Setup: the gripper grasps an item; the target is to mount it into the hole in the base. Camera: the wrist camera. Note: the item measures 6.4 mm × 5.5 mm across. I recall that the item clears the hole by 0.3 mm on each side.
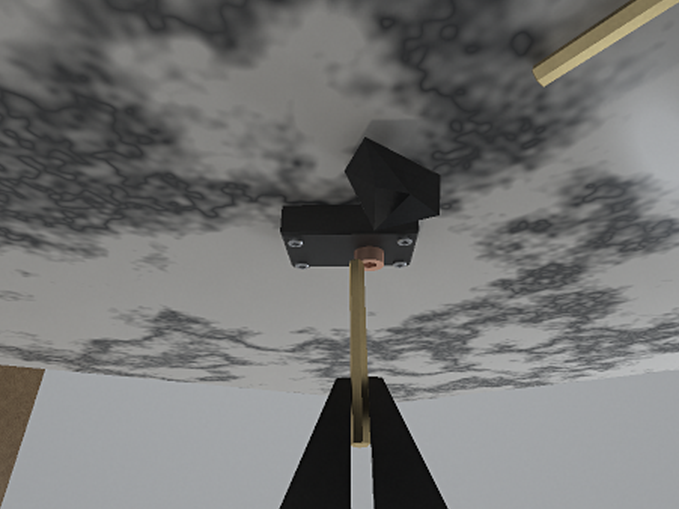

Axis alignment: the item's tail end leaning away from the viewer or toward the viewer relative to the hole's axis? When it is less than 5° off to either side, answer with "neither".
Toward

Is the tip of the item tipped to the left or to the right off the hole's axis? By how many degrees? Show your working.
Tip at (356, 262)
50 mm back along its center line: (359, 384)
If it were straight, that would be at (358, 390)
The difference has a component of 1.5 px to the right
At about 2.85 px/mm, that's 1.5 / 2.85 = 0.5 mm
Its tail end leans asin(0.5 / 50) = 1° that way, so its tip points to the left
Answer: 1° left

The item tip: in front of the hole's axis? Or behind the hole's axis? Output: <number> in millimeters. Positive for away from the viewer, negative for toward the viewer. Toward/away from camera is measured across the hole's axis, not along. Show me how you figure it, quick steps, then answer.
Tip at (356, 262), hole at (369, 265)
Gap along the axis ≈ 0.6 mm
Pushed straight in, it lands at (356, 260)
Its miss has a component of 4.9 px toward the viewer
Scale that way ≈ 0.94 px/mm
Offset = 4.9 / 0.94 = 5.2 mm
Answer: -5.2

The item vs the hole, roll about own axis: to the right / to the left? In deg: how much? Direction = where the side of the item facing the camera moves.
Can't tell exactly from this view: somewhere between 7° left and 39° right. A closer look or another angle would help.
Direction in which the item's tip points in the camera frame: [-0.02, -0.77, 0.63]
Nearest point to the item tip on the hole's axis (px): (369, 266)
